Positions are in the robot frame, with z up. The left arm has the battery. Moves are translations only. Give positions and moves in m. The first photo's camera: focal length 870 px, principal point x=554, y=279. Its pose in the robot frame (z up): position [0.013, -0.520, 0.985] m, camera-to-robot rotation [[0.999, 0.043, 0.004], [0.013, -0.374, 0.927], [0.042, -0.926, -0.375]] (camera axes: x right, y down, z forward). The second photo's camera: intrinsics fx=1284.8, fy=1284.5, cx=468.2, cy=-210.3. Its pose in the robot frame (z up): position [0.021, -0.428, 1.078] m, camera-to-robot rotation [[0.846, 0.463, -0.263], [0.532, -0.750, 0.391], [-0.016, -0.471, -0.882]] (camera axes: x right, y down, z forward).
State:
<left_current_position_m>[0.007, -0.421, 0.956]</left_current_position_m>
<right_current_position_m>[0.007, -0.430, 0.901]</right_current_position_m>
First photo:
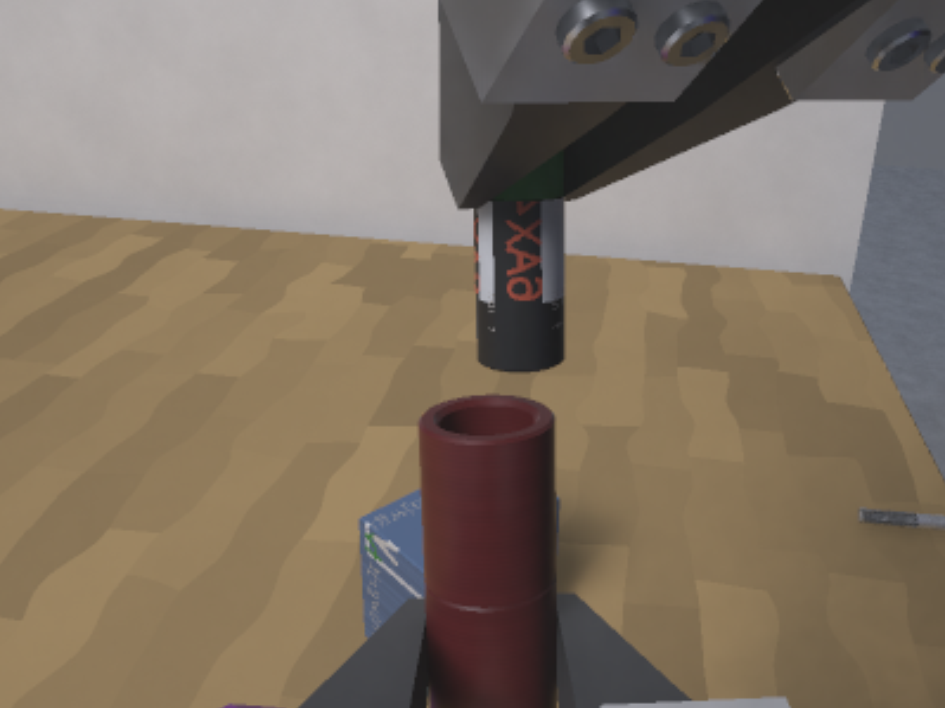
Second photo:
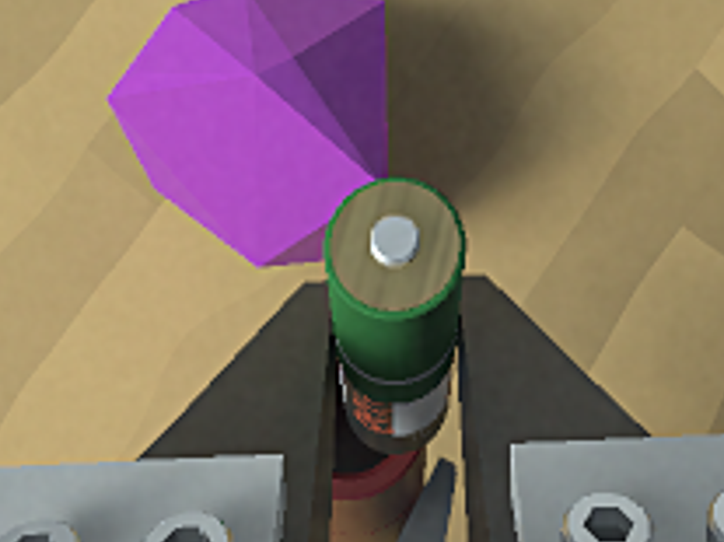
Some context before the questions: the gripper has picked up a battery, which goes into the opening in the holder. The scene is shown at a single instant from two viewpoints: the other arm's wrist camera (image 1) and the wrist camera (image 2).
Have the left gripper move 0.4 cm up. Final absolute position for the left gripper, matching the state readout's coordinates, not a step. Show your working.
Now at [0.007, -0.421, 0.956]
Move by [0.000, 0.000, 0.004]
x: 0.007 + 0.000 = 0.007
y: -0.421 + 0.000 = -0.421
z: 0.956 + 0.004 = 0.960
Answer: [0.007, -0.421, 0.960]
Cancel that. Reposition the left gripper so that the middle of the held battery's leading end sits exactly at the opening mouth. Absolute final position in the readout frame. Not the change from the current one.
[0.003, -0.425, 0.950]
